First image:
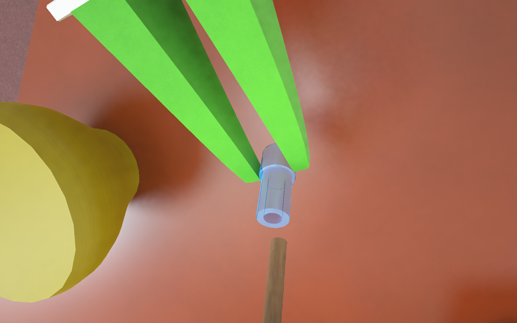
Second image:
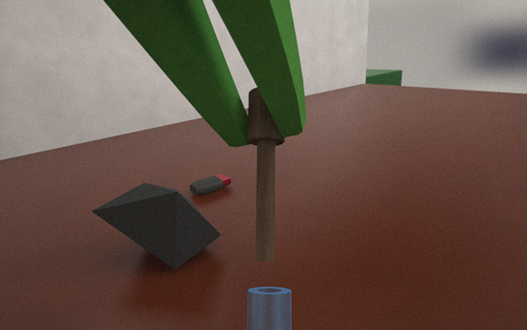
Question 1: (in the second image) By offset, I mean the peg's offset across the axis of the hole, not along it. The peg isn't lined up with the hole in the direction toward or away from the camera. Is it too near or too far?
Too far
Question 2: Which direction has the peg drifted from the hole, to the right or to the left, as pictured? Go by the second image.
It has drifted to the left.
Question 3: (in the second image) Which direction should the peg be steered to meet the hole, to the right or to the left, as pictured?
It should be steered to the right.
